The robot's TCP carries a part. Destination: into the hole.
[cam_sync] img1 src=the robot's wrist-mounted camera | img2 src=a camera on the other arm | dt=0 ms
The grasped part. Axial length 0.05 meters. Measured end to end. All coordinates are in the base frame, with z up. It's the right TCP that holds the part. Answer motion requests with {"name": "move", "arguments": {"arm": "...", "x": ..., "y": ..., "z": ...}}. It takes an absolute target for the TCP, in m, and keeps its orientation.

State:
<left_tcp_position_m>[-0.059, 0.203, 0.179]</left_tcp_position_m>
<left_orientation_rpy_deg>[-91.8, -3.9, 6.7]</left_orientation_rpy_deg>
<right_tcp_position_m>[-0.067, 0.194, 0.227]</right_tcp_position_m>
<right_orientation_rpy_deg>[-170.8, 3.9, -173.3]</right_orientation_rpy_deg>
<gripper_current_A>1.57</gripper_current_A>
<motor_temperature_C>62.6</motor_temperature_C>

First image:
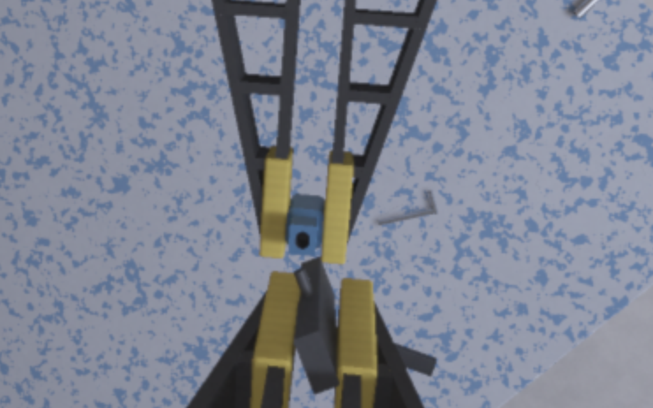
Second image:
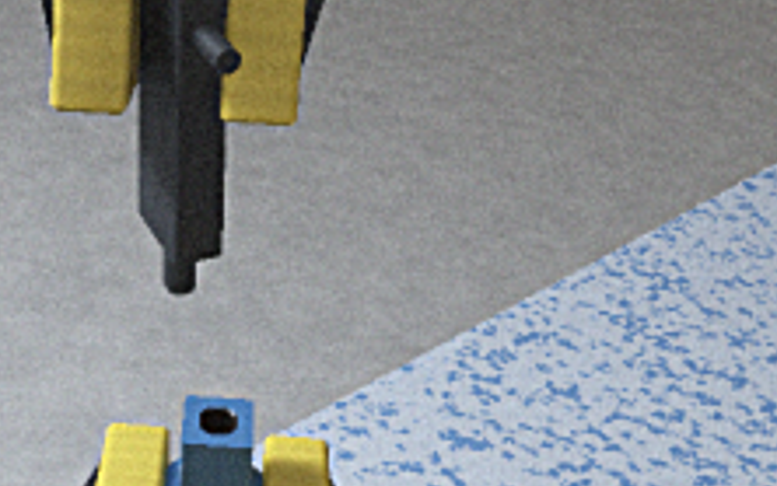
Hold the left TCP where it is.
{"name": "move", "arguments": {"arm": "left", "x": -0.059, "y": 0.203, "z": 0.179}}
